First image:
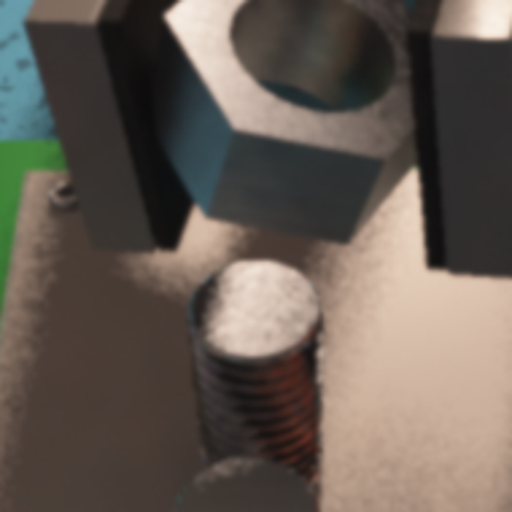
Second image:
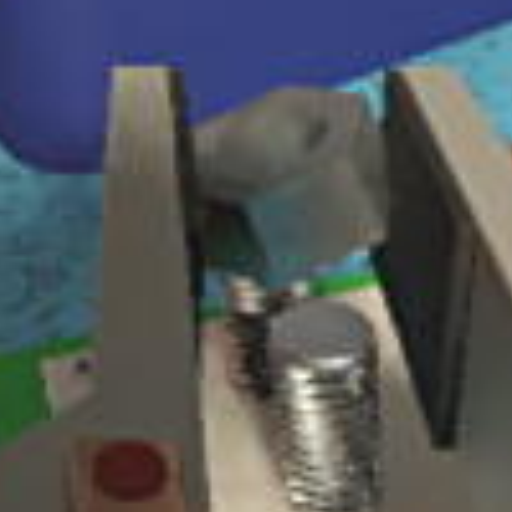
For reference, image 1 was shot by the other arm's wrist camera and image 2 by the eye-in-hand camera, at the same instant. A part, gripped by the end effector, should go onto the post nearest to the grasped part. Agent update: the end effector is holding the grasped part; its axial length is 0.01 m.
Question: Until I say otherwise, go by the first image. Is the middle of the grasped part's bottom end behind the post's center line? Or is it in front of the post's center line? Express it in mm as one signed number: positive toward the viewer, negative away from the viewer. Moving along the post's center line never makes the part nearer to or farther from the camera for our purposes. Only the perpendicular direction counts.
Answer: -3.1
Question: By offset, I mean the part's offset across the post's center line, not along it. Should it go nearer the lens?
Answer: Yes
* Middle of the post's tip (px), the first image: (255, 307)
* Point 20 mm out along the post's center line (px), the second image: (310, 168)
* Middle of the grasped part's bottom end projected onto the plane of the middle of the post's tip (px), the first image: (283, 279)
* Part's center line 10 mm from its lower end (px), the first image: (313, 49)
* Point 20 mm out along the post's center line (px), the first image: (246, 129)
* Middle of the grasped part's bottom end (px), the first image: (279, 141)
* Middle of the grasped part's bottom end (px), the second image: (301, 223)
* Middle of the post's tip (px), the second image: (321, 329)
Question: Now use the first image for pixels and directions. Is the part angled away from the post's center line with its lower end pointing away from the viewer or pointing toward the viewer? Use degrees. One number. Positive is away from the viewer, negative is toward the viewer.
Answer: +5
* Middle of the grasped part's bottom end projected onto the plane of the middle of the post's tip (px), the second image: (311, 351)
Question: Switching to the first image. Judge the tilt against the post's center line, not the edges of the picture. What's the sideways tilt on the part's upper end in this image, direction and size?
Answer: Right, 15°
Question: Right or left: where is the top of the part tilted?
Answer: right
